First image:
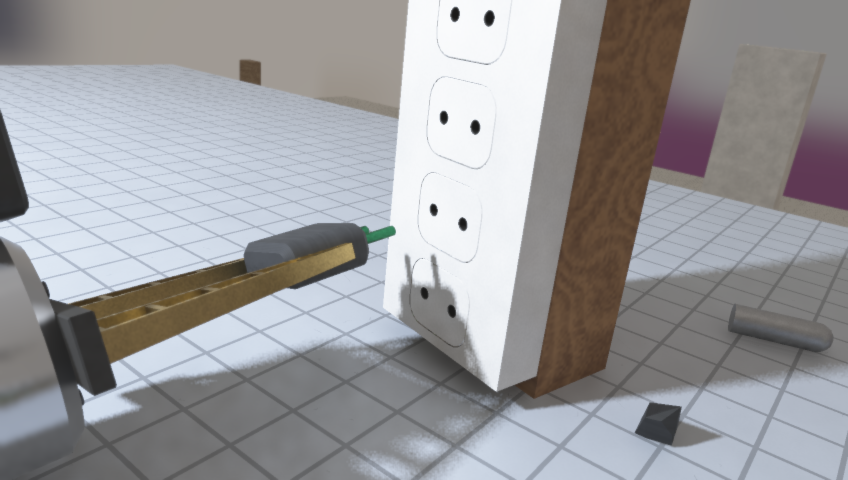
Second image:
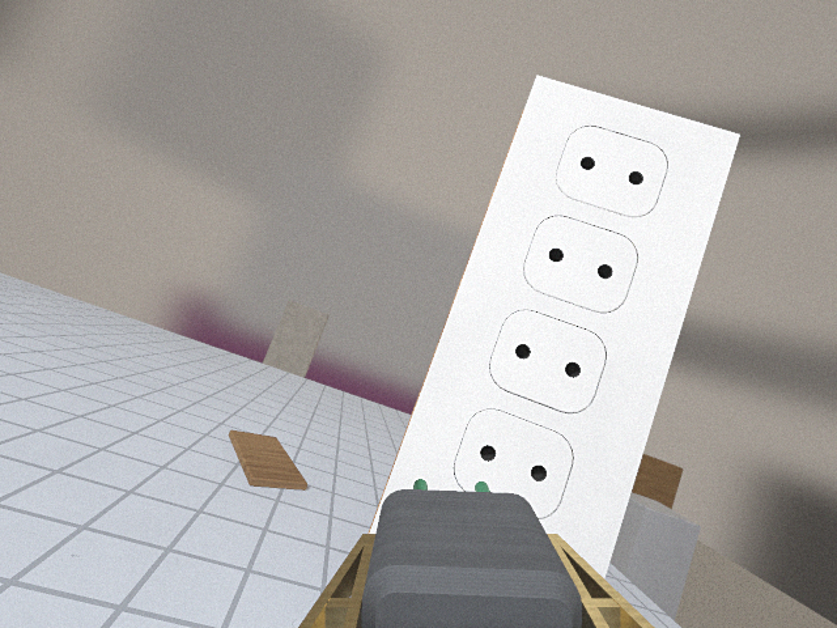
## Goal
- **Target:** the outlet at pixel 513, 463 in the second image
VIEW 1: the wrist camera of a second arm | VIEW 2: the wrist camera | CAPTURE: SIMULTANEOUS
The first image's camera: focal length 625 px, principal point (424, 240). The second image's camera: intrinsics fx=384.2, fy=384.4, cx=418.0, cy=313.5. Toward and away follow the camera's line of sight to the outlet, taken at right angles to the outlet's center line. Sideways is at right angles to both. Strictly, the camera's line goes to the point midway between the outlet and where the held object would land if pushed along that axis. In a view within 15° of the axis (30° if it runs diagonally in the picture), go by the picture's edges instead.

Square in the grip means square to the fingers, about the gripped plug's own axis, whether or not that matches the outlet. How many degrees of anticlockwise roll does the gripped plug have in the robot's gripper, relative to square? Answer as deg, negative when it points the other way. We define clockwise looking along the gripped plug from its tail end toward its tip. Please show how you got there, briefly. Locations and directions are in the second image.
Across its tip, its midline runs from (413, 484) to (487, 487)
Square in the fingers, that would run from (413, 486) to (487, 486)
So it's rolled about 2° clockwise
So: -2
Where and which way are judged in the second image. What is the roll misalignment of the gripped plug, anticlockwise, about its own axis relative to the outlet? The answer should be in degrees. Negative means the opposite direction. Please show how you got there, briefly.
Across its tip, its midline runs from (413, 484) to (487, 487)
Matched to the outlet, that would run from (416, 473) to (485, 499)
So it's rolled about 18° anticlockwise
So: 18
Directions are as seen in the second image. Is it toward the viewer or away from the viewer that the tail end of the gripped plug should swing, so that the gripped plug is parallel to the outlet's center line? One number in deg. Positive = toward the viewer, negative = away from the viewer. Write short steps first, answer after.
If it were straight, the gripped plug would be seen about 17° from end-on
It's seen about 25° from end-on
Its tail end leans 25 - 17 = 8° away from the viewer, so its tip points toward the viewer
So: 8
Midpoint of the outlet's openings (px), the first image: (447, 216)
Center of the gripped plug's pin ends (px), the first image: (379, 230)
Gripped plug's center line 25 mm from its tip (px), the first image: (330, 246)
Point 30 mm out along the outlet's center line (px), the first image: (387, 226)
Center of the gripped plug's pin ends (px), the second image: (450, 486)
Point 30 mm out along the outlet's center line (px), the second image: (533, 491)
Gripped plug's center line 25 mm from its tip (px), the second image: (458, 532)
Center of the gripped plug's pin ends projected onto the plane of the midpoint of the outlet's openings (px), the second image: (449, 469)
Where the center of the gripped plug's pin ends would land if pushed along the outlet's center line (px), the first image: (415, 224)
